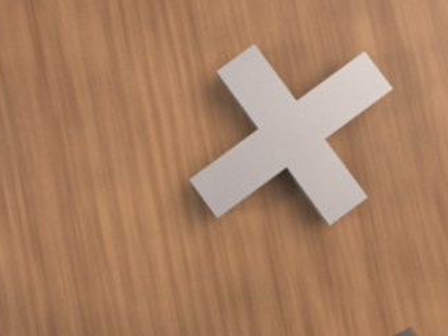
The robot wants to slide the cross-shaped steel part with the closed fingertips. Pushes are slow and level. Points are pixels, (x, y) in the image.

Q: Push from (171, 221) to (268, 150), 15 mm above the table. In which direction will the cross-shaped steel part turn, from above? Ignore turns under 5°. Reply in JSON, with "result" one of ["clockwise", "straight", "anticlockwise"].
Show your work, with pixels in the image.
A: In the image, it goes mostly right.
The center of mass is at (289, 134).
The push's line passes through the center of mass.
Pushing right, through the center of mass, slides it with almost no turn.
Answer: {"result": "straight"}
